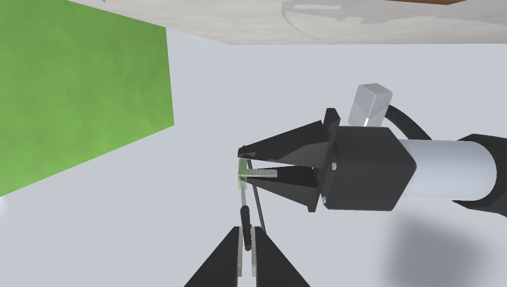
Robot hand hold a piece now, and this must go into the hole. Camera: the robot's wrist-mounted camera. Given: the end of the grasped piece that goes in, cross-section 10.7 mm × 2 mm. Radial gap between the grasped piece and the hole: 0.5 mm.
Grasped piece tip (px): [242, 188]
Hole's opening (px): [242, 182]
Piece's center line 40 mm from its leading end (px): [247, 242]
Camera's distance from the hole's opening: 17.1 cm
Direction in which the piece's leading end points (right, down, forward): [-0.11, -0.64, 0.76]
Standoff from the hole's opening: 2.4 mm
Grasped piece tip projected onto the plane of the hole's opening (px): [242, 185]
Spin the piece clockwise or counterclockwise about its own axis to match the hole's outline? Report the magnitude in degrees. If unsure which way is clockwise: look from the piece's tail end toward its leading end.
Counterclockwise, 2°
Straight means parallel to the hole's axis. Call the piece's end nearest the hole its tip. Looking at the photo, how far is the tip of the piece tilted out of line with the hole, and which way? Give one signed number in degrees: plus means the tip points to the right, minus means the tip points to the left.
-5°
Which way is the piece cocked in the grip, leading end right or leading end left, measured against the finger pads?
Left
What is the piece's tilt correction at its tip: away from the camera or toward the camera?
The tip needs 3° away from the camera.
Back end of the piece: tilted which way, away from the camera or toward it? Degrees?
Away from the camera, 3°
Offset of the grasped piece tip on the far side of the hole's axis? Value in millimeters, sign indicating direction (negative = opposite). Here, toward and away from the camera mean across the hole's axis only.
+3.5
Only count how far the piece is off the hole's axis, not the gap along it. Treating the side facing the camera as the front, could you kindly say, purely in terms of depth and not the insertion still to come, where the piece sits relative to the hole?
Behind it
